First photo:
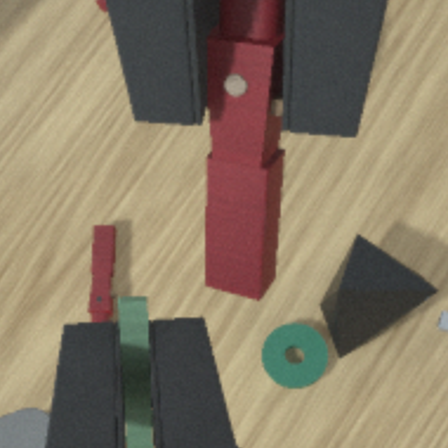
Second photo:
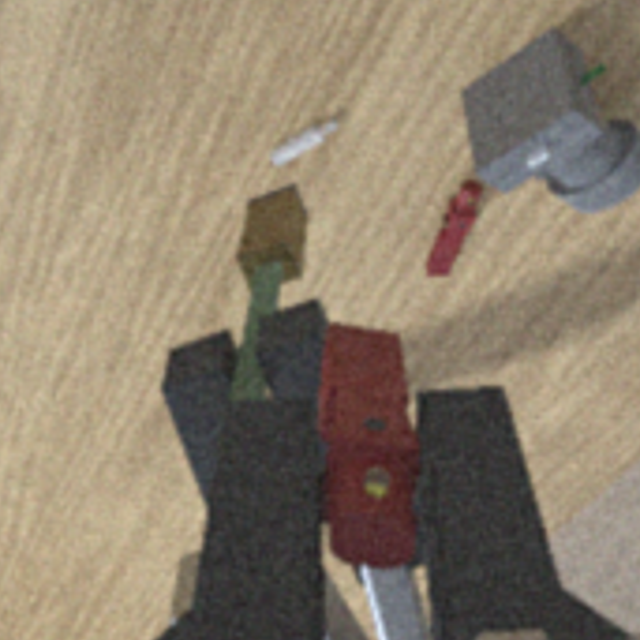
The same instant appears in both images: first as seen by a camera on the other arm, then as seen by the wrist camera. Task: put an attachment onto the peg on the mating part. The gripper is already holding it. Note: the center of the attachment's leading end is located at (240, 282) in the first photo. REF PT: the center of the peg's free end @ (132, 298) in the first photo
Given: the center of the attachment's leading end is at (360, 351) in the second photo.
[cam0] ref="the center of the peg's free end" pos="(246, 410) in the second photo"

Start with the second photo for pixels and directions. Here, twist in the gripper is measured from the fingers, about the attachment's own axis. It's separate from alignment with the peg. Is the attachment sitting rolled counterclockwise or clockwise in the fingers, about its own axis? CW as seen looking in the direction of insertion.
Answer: Clockwise
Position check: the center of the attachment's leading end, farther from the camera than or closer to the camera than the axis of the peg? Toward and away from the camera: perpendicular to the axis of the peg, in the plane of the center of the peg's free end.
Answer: Closer
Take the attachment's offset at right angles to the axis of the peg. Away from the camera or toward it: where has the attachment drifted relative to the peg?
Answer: Toward it
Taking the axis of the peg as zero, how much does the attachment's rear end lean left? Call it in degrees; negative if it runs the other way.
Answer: 0
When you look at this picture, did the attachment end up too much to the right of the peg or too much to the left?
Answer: right
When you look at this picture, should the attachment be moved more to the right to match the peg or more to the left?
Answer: left
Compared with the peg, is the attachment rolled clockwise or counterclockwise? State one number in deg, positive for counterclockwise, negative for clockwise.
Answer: -30
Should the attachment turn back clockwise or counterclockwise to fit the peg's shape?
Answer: counterclockwise
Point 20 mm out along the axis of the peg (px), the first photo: (127, 197)
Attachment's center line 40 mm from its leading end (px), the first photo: (250, 59)
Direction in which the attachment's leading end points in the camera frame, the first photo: [0.05, 0.80, 0.59]
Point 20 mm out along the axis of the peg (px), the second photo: (237, 468)
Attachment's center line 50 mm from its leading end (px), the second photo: (369, 510)
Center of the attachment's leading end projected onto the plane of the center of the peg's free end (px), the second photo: (360, 350)
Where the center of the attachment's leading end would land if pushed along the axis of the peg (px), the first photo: (240, 283)
